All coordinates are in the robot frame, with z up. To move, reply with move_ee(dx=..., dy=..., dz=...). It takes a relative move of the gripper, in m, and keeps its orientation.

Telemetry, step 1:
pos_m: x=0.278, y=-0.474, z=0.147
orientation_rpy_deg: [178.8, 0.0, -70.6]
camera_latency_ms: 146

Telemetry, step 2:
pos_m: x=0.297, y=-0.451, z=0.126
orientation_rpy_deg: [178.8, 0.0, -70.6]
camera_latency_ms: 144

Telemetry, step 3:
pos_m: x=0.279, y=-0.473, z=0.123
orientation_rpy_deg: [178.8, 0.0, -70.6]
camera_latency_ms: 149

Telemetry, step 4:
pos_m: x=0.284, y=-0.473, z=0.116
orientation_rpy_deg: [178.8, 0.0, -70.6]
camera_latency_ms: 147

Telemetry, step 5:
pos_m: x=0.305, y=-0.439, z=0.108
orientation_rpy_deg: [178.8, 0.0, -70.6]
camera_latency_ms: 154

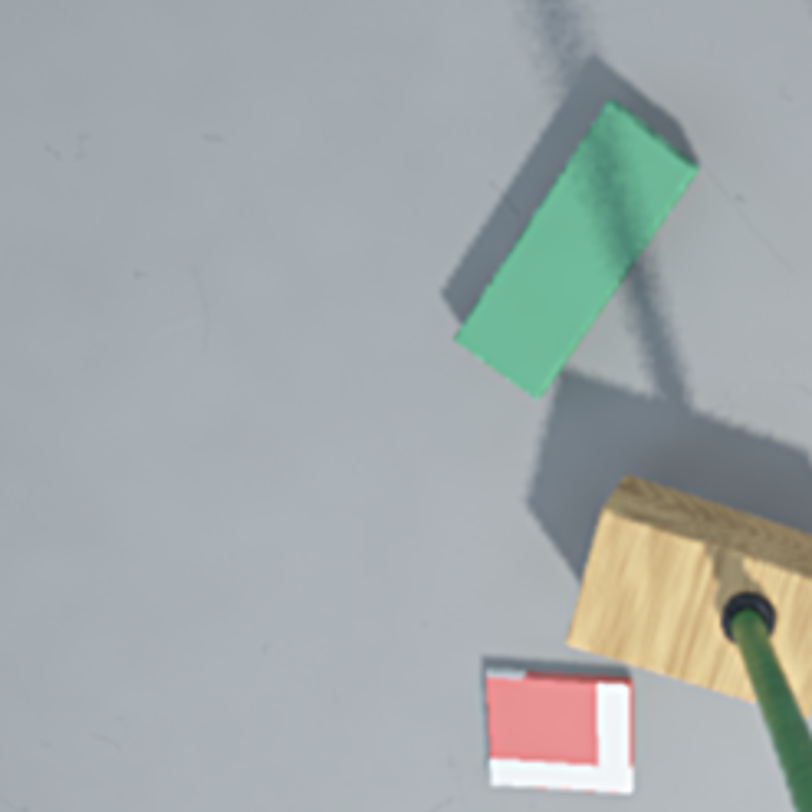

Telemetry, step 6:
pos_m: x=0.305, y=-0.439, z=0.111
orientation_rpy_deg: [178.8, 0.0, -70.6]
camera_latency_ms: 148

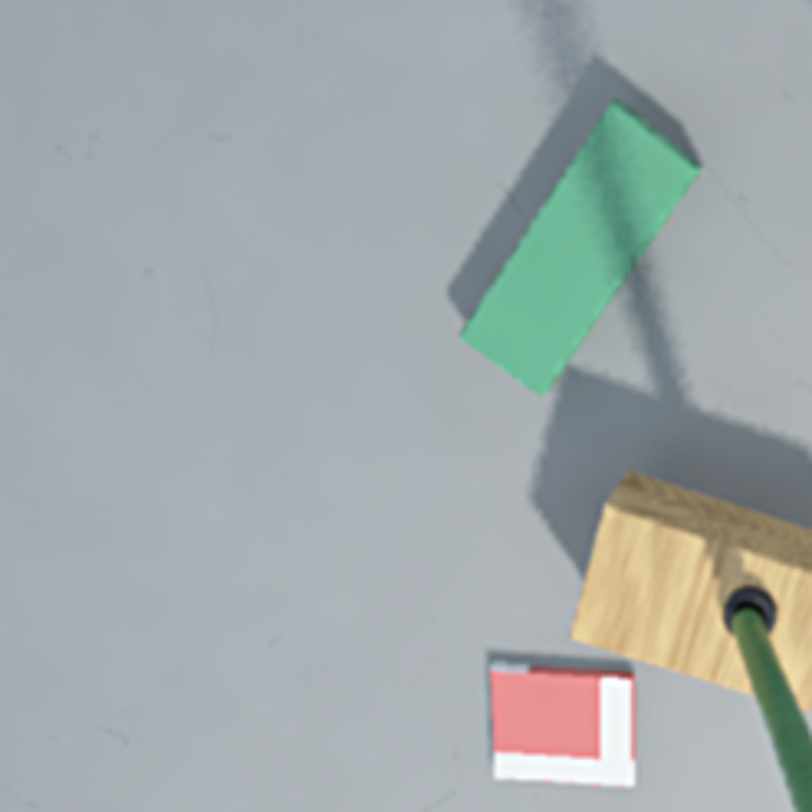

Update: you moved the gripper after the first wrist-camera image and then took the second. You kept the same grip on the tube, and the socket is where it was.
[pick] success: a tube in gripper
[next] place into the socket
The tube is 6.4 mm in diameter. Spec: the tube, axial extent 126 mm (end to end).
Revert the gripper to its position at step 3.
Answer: move_ee(dx=-0.026, dy=-0.034, dz=0.012)
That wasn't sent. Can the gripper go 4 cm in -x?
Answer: move_ee(dx=-0.040, dy=0.000, dz=0.000)
